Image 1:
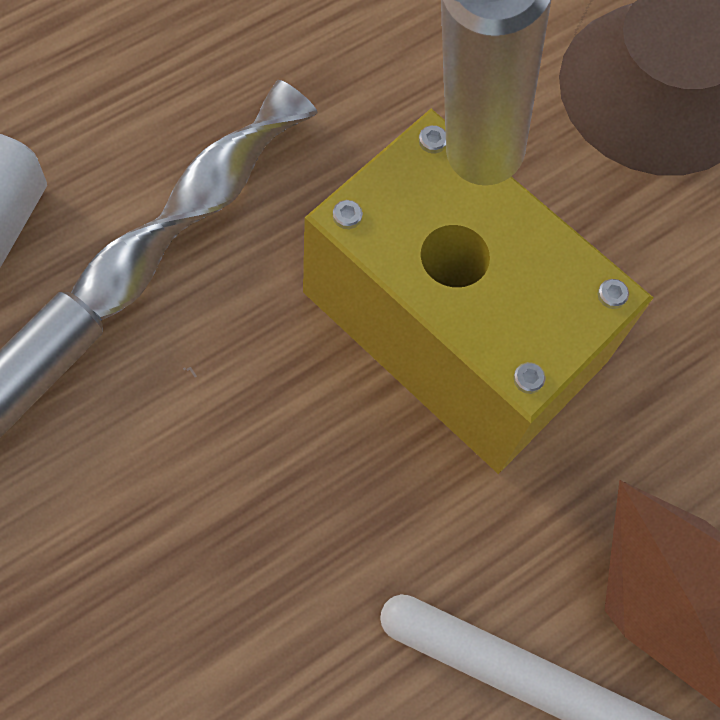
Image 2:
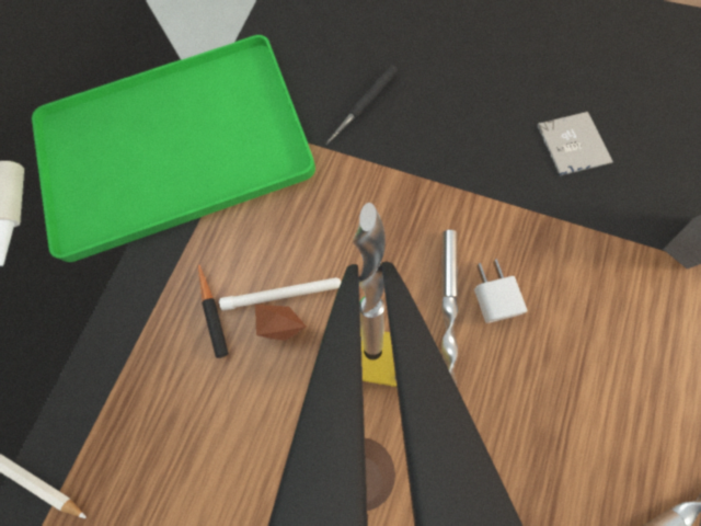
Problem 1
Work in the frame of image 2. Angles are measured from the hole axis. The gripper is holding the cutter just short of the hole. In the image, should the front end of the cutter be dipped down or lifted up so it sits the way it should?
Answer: up
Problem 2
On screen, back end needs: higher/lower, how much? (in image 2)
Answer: Lower, 15°
